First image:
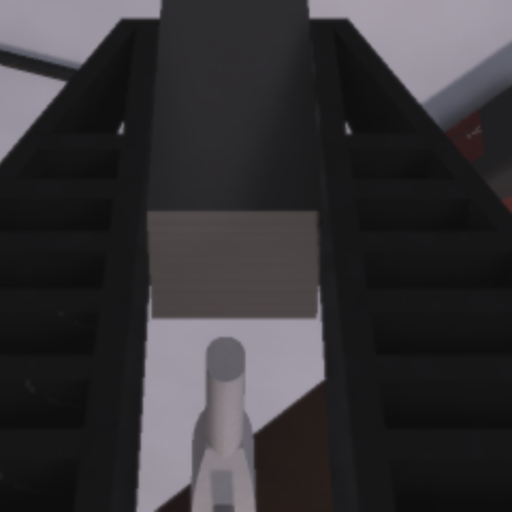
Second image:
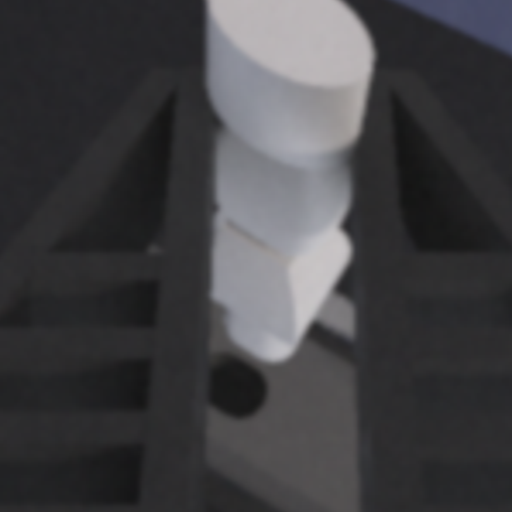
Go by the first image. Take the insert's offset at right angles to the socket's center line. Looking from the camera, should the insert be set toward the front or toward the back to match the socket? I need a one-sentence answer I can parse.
It should be set toward the back.
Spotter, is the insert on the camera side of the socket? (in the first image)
Yes
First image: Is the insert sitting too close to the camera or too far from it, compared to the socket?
Too close
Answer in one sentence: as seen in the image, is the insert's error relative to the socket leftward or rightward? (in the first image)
Its error is leftward.
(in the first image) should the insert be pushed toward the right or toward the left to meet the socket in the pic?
toward the right
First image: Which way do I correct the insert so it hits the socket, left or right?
right
